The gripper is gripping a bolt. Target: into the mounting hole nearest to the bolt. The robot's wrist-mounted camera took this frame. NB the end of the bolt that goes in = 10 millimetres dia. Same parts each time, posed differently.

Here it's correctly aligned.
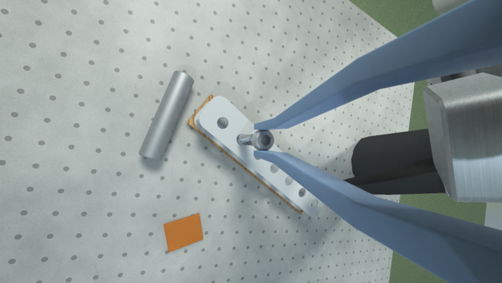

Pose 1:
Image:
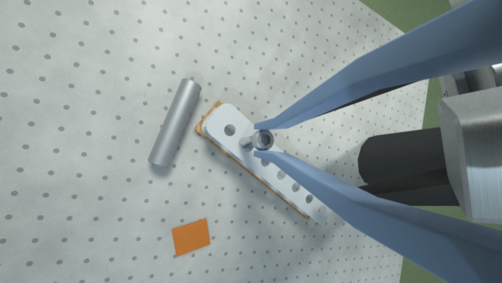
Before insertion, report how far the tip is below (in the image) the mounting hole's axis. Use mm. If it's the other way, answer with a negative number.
-2.5

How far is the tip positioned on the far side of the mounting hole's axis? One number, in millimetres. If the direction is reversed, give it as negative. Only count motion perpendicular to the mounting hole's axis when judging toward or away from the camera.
-6.0

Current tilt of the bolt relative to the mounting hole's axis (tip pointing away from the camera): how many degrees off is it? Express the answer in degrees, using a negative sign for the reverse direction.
-1

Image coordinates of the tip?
[243, 143]

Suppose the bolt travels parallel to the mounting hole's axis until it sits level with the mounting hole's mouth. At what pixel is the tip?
[243, 143]

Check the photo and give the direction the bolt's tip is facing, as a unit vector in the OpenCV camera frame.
[-0.42, 0.07, 0.90]
